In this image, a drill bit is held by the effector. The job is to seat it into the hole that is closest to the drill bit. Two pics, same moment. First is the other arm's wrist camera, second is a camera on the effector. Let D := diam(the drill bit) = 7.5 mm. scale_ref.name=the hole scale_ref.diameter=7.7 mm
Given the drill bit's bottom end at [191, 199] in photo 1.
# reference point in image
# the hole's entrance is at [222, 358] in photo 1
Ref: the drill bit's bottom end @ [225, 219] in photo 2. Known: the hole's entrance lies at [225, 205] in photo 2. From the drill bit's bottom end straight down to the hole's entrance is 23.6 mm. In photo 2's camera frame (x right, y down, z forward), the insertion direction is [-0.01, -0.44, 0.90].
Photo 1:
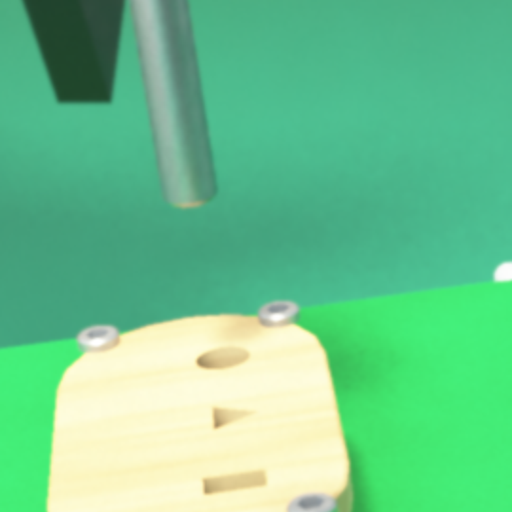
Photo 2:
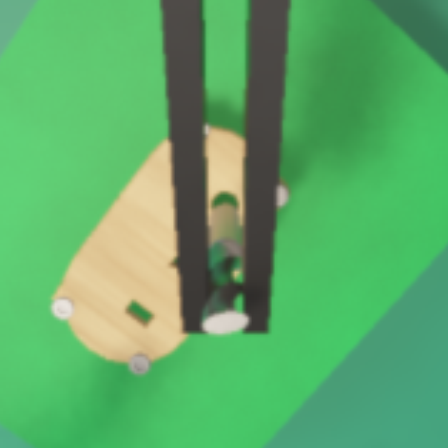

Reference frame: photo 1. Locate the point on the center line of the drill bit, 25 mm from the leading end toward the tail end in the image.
[161, 19]
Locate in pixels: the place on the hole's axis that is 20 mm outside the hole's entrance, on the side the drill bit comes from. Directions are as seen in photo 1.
[202, 225]
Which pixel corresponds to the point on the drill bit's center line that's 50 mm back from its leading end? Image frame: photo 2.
[225, 274]
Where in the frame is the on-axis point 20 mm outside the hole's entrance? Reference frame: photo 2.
[225, 222]
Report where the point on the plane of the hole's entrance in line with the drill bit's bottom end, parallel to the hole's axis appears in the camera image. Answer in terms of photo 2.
[224, 200]
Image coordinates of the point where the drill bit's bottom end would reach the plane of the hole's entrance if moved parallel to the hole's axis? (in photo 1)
[215, 355]
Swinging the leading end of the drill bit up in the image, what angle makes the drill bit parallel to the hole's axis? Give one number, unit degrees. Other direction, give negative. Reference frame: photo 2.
0
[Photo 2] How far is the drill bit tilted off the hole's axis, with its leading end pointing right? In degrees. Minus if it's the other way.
0
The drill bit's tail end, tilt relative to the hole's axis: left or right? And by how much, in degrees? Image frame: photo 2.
0°
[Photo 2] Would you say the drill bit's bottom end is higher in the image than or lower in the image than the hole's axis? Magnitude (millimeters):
higher, 1 mm
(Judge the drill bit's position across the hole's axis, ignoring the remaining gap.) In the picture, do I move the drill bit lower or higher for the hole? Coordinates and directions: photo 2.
Move it lower in the picture.
